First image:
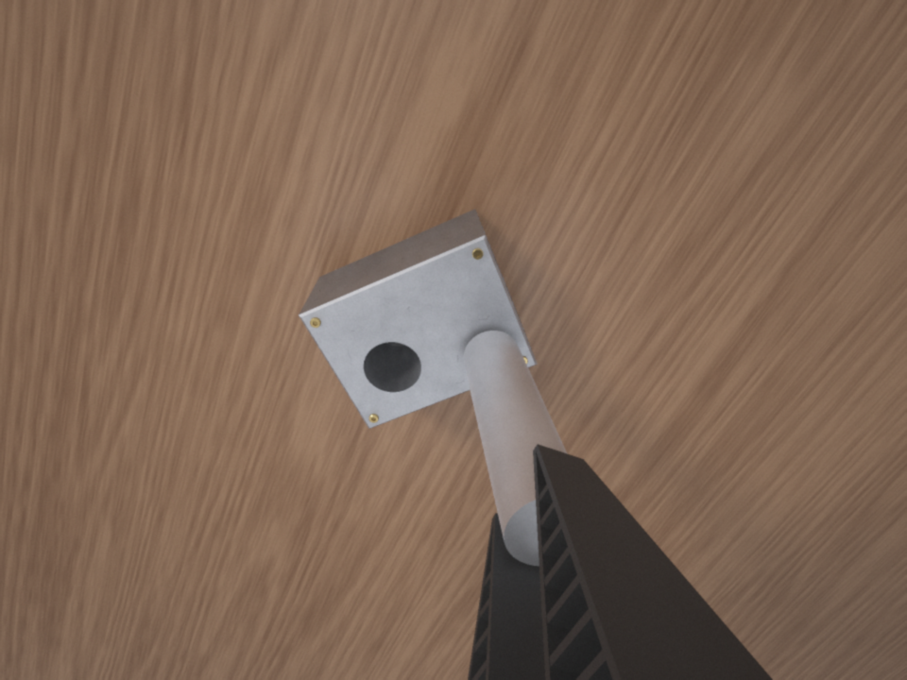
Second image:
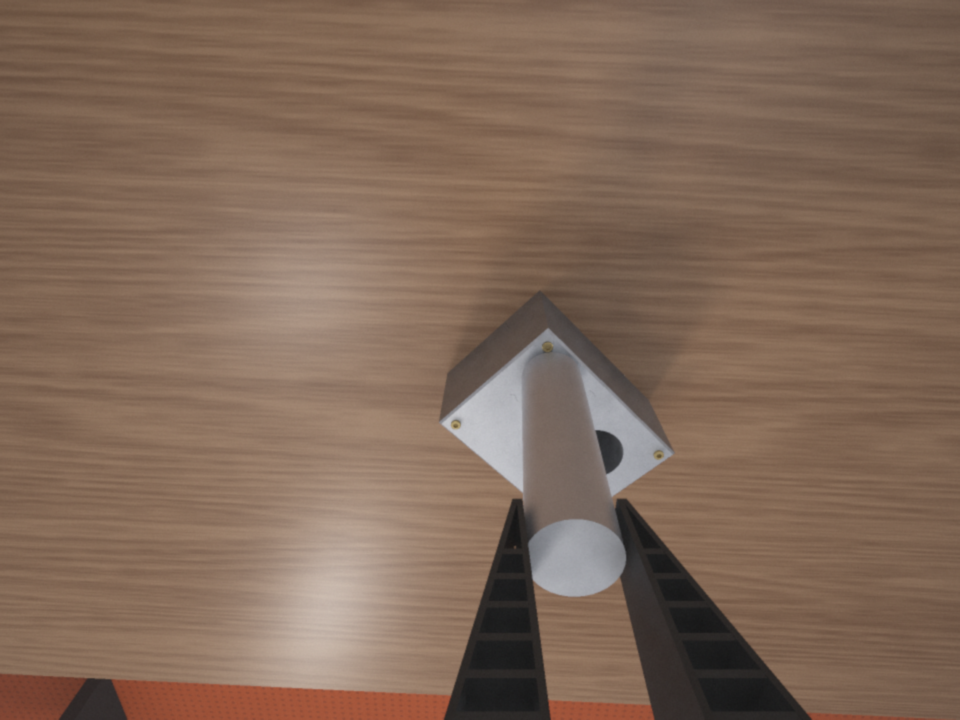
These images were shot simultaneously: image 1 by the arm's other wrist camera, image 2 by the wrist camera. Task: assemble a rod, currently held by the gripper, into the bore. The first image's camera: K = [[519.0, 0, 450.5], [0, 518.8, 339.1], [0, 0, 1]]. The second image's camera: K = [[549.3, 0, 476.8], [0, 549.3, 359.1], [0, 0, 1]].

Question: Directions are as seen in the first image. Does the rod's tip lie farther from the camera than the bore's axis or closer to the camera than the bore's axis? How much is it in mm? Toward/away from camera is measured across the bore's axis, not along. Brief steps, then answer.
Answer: The first image: tip at (491, 356), bore at (392, 367)
The second image: tip at (551, 379), bore at (594, 454)
Let g be the gap along the axis, d the offset away from the first image's camera, and s the offset to the right in the first image
s ≈ 44.3 mm
In the first image it looks -10.1 mm out along the axis: 0.5 g + 0.85 d - 0.16 s = -10.1
In the second image it looks -33.8 mm out along the axis: 0.6 g - 0.09 d - 0.8 s = -33.8
Solving: g = 2.0 mm, d = -4.7 mm
Answer: Closer, 4.7 mm
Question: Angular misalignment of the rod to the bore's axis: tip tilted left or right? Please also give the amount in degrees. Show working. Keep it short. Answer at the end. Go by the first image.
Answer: Tip at (491, 356)
50 mm back along its center line: (513, 420)
If it were straight, that would be at (506, 422)
The difference has a component of 6.2 px right
At about 2.8 px/mm, that's 6.2 / 2.8 = 2.2 mm
Its tail end leans asin(2.2 / 50) = 3° that way, so its tip points left
Answer: Left, 3 deg
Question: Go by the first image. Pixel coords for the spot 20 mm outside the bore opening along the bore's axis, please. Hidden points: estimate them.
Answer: (389, 391)
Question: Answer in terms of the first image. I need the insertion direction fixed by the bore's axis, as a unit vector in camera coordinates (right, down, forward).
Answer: [-0.04, -0.45, 0.89]
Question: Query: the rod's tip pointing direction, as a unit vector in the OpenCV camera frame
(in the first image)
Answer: [-0.08, -0.43, 0.90]
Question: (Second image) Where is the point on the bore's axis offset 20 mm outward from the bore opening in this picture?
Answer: (602, 482)
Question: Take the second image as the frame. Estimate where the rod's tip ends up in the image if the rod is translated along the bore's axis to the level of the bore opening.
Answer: (550, 377)
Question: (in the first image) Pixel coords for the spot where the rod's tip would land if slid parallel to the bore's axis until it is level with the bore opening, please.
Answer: (491, 354)
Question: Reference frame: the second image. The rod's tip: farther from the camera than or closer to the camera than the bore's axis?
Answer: Closer
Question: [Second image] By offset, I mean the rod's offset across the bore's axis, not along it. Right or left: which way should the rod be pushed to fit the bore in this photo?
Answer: It should be pushed to the right.
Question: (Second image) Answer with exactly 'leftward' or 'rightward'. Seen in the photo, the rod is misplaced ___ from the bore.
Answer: leftward
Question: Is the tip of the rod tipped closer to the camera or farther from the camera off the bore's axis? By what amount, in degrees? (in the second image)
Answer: Farther, 2 deg
